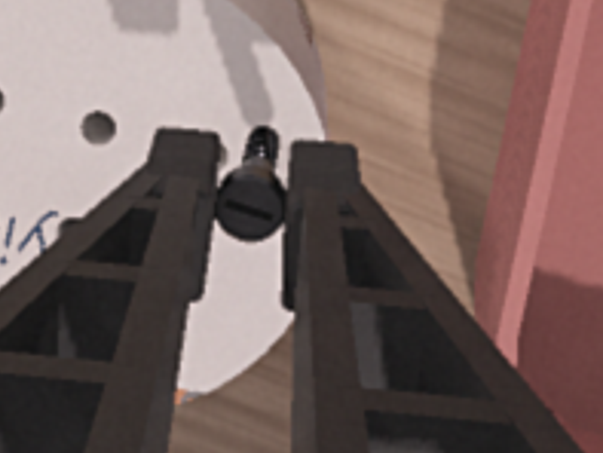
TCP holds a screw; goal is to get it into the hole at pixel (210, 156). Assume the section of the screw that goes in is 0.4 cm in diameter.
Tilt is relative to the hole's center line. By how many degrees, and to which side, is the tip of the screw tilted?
3° to the right

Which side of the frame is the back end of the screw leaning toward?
Left

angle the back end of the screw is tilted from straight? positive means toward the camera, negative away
-3°

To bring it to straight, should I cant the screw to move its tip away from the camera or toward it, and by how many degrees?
Tip away from the camera, 3°

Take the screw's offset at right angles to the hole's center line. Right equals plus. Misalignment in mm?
6.0 mm

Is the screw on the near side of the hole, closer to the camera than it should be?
Yes

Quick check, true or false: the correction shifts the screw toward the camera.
False
